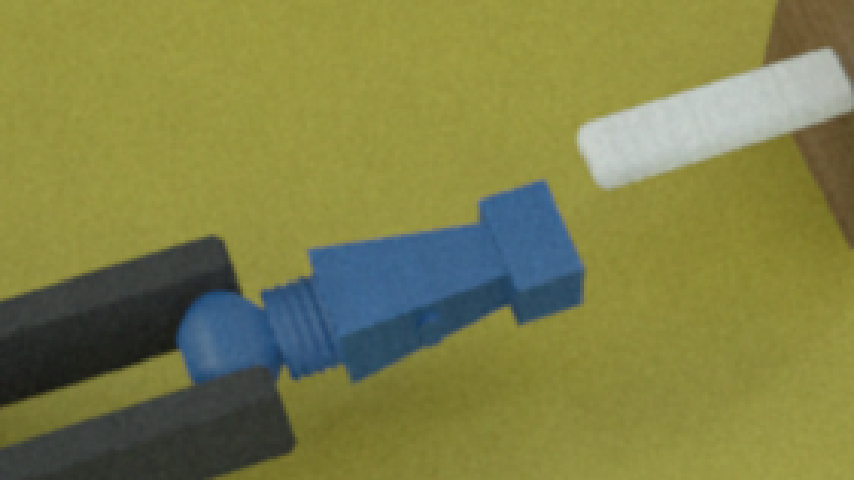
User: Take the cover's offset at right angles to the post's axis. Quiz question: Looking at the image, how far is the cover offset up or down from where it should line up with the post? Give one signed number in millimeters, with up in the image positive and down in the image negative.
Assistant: -12 mm

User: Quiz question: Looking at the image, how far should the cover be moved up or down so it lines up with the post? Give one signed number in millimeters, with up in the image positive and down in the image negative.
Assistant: +12 mm
